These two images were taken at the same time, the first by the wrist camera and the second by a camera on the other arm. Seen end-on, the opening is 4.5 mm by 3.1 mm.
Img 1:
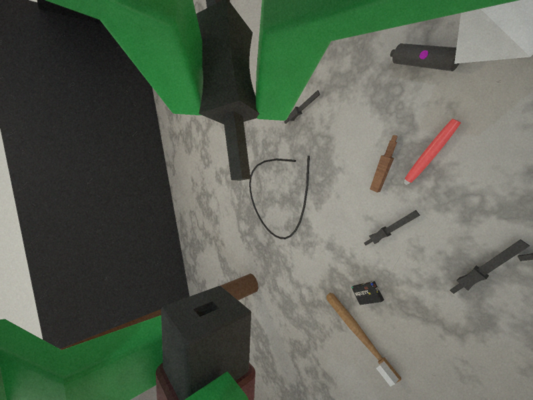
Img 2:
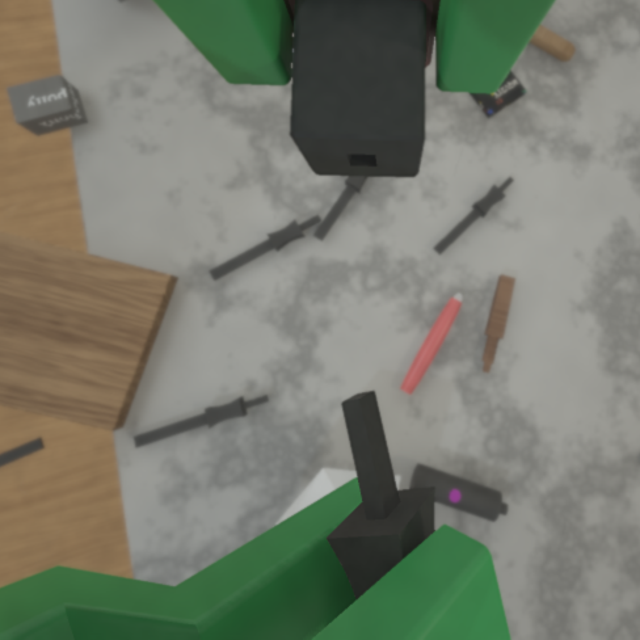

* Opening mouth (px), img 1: (206, 308)
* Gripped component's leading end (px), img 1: (241, 179)
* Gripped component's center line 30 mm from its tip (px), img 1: (223, 38)
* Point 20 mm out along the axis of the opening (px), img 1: (206, 217)
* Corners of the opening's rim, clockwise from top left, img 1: (193, 309), (212, 301), (219, 308), (199, 316)
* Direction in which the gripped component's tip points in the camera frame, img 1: [0.13, 0.99, 0.01]
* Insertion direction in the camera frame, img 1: [-0.05, 0.98, 0.18]
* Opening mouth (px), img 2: (362, 160)
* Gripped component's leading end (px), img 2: (358, 395)
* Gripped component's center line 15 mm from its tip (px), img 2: (386, 521)
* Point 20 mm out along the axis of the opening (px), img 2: (358, 340)
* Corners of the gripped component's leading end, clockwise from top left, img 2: (340, 402), (357, 393), (374, 389), (359, 398)
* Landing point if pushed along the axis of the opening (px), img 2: (363, 178)
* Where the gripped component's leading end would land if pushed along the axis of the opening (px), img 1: (237, 296)
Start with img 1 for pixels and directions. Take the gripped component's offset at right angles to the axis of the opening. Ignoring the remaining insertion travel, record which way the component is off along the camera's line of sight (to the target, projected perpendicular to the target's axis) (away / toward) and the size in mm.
Away, 3.7 mm
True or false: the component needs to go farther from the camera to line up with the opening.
False
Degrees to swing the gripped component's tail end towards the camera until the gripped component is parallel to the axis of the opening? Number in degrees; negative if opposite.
12
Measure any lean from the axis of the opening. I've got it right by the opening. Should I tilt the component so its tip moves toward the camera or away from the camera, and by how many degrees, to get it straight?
Tip away from the camera, 12°
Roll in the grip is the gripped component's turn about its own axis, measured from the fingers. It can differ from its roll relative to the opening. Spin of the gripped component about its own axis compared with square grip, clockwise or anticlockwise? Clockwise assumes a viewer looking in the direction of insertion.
Clockwise
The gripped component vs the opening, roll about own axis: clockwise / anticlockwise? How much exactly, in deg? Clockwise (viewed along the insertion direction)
Anticlockwise, 26°
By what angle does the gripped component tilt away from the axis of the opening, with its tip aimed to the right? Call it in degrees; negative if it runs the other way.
8
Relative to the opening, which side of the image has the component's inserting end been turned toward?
Right
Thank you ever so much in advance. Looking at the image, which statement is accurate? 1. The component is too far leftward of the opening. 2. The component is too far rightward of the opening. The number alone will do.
2
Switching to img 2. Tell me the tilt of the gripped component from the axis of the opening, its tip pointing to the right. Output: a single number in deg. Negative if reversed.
-14
